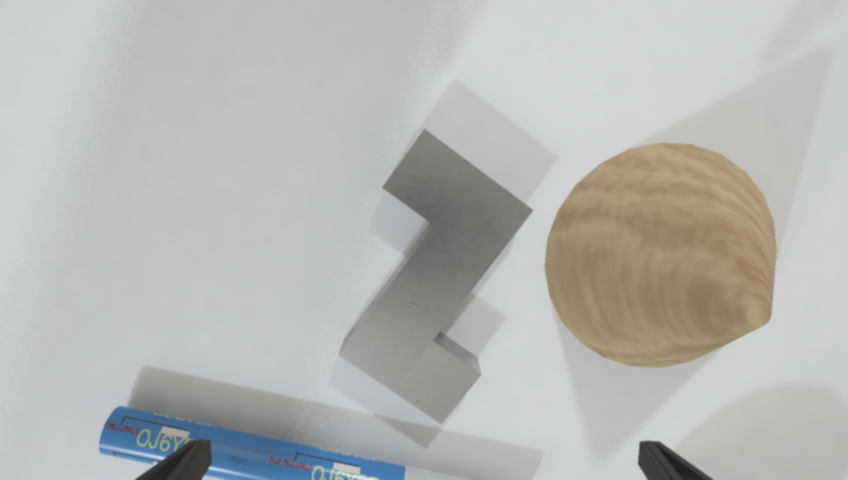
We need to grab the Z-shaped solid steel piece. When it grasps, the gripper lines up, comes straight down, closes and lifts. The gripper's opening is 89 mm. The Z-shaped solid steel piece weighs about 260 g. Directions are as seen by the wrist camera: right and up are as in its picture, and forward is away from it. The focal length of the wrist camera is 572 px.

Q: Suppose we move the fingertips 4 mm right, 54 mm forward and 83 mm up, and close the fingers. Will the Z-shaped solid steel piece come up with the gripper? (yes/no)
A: no

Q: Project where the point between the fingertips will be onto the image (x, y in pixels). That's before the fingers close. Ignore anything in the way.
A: [438, 111]

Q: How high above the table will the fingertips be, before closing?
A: 8 mm

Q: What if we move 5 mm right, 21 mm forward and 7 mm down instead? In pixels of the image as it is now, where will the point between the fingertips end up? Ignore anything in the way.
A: [444, 450]

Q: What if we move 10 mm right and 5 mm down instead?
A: [474, 473]

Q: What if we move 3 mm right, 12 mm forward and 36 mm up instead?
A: [436, 274]
